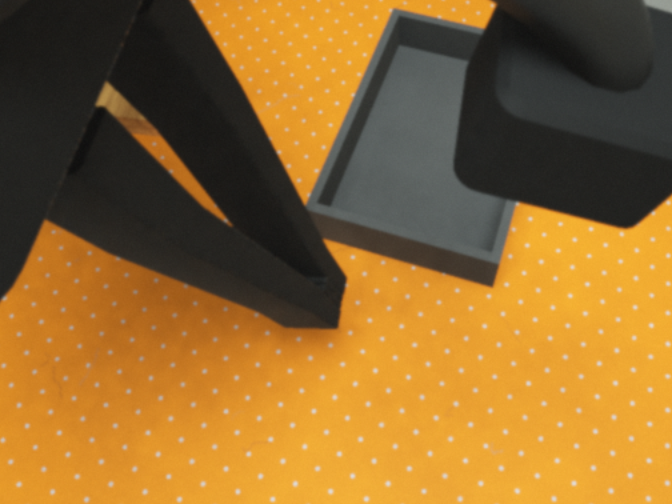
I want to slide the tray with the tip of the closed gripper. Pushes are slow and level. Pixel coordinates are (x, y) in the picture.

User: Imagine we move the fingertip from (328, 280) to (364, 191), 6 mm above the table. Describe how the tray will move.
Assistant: It slides, and turns clockwise by about 10° (seen from above).
